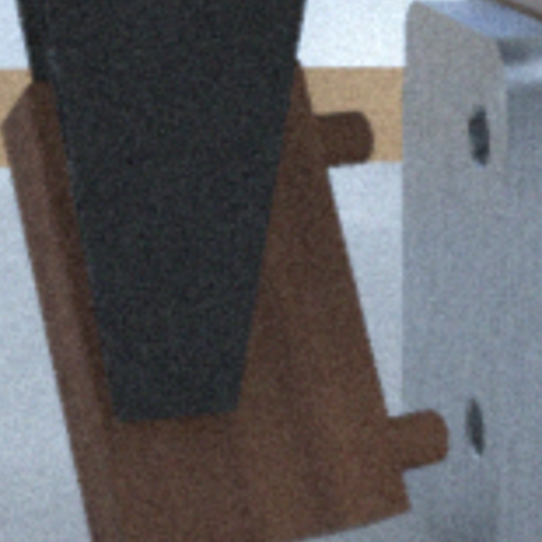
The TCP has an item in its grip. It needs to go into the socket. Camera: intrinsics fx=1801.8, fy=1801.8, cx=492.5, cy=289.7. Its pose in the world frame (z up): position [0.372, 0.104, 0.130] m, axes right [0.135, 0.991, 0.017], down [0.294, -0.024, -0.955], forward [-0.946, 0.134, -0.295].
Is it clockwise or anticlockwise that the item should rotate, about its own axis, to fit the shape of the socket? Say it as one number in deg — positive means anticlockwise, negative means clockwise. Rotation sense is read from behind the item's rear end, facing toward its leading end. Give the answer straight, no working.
-30.0

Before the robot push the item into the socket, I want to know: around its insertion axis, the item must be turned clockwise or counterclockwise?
Clockwise

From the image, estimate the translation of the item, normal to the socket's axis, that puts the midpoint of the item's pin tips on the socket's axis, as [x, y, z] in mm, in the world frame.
[-2.1, -0.4, -2.0]

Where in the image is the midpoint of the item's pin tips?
[400, 284]

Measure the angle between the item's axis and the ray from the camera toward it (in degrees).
63.4 degrees

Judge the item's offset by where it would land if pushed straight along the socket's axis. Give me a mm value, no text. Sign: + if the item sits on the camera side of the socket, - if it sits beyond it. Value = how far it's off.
2.7

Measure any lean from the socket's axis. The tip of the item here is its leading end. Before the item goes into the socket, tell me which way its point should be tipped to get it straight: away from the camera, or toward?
Toward

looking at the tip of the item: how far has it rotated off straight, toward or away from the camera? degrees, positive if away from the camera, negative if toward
+11.5°

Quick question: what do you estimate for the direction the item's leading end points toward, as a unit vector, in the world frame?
[-0.39, 0.92, 0.01]

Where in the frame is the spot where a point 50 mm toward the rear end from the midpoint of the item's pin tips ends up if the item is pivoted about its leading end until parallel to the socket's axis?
[49, 312]

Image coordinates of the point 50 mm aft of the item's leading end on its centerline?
[65, 338]

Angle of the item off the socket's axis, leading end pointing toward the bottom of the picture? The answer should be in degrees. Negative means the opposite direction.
-4.1

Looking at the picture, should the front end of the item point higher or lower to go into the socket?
lower

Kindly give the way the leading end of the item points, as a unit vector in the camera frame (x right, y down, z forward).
[0.86, -0.14, 0.49]

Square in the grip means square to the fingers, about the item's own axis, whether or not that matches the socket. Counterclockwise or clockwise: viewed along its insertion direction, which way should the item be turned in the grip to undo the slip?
It should be turned clockwise in the grip.

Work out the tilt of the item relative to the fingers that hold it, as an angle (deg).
90.4 degrees

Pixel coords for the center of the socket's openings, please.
[476, 286]

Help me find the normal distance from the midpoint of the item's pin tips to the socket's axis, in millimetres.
3.0 mm
